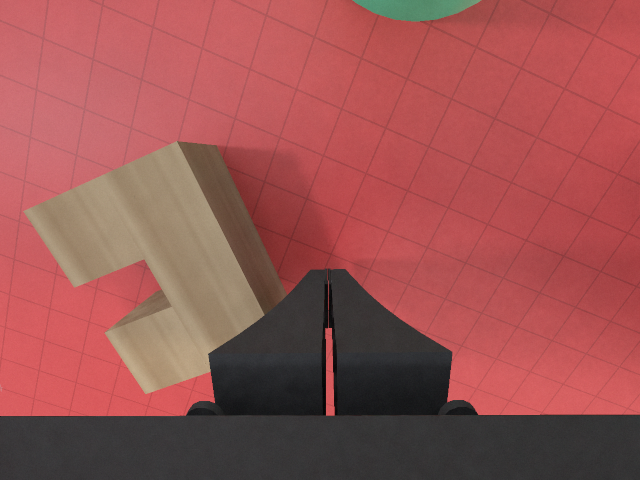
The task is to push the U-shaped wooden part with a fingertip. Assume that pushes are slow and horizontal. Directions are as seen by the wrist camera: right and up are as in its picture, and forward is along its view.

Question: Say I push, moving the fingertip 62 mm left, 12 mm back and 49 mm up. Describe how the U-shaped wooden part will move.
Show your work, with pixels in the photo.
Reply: The push goes from (328, 288) to (158, 160).
In the photo, it goes mostly left.
The center of mass is at (186, 263).
The push's line passes above the center of mass.
Pushing left, above the center of mass, turns it counterclockwise.
Answer: It slides, and turns counterclockwise by about 20° (seen from above).
